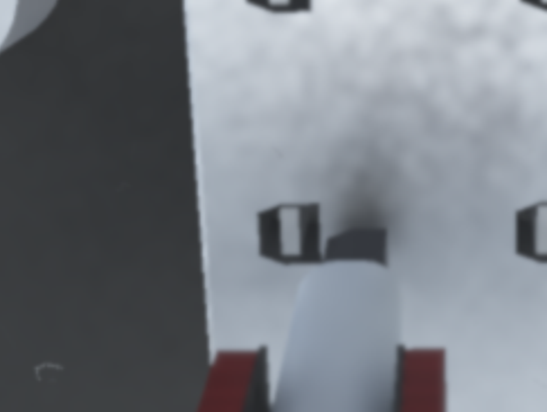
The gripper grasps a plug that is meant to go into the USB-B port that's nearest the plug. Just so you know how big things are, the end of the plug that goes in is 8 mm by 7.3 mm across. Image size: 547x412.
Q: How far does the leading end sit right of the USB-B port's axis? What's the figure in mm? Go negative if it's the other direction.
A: 8.8

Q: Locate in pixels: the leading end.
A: (357, 258)

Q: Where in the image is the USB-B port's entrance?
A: (289, 234)

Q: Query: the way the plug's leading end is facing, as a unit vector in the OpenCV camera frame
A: [-0.02, -0.32, 0.95]

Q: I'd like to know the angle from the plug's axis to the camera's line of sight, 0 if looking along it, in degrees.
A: 26.7 degrees

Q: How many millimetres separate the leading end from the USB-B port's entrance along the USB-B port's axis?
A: 4.8 mm

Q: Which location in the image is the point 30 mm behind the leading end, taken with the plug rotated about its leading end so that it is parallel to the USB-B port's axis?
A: (338, 396)

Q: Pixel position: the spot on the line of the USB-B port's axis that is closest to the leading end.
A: (284, 251)

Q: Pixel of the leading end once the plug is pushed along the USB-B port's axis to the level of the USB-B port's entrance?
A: (360, 240)

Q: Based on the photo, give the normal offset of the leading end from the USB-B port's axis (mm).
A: 8.8 mm
